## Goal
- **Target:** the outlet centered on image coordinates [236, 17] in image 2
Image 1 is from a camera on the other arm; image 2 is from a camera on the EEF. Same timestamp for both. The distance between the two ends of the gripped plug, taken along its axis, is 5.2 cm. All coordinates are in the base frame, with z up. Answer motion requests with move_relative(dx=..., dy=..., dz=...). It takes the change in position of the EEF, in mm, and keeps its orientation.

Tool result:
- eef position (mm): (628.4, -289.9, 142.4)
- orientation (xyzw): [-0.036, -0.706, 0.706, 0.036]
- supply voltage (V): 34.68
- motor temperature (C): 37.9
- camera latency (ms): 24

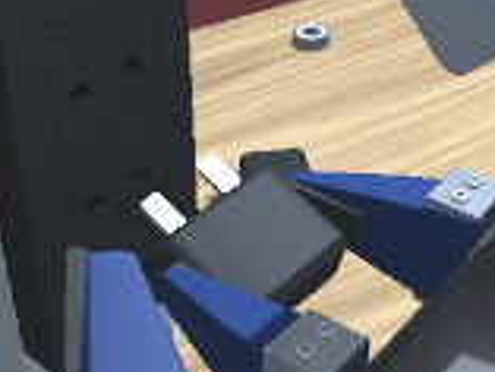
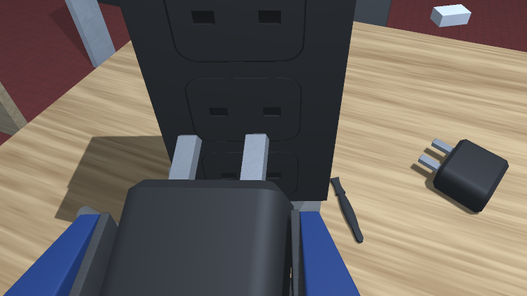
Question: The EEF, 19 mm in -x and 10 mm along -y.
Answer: move_relative(dx=-19.0, dy=-10.0, dz=0.0)
